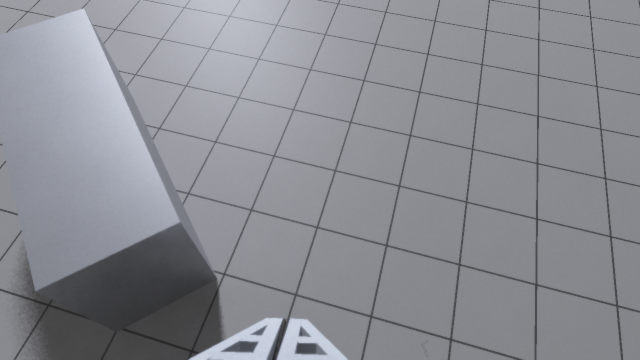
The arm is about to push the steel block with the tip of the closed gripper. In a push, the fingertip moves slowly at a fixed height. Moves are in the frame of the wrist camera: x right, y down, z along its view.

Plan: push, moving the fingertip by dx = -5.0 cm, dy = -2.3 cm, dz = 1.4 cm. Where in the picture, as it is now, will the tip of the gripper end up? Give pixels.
(132, 249)

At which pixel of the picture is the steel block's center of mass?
(99, 161)

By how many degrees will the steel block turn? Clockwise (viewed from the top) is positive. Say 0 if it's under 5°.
12

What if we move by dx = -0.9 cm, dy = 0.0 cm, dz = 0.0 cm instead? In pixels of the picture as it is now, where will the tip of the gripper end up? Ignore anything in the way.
(253, 338)
